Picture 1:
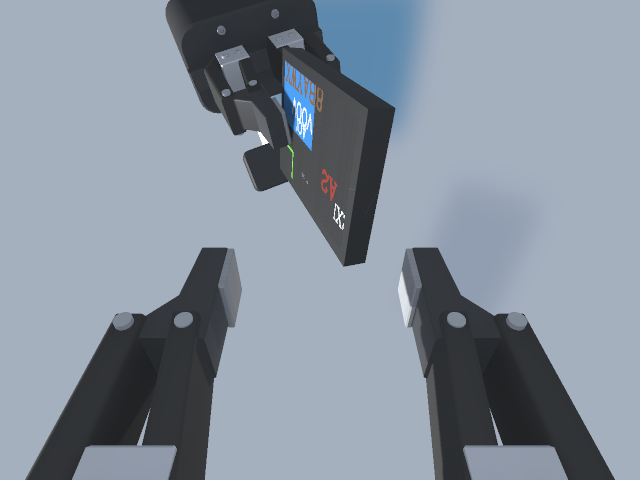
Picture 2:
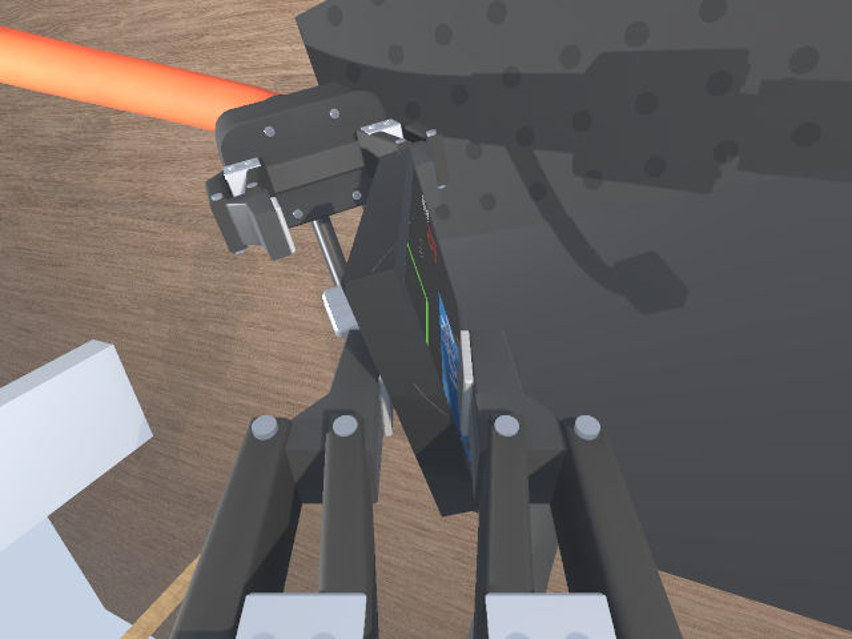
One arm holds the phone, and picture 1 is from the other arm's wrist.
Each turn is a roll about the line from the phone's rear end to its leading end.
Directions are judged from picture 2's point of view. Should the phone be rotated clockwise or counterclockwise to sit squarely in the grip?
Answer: clockwise
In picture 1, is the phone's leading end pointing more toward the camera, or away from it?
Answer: toward
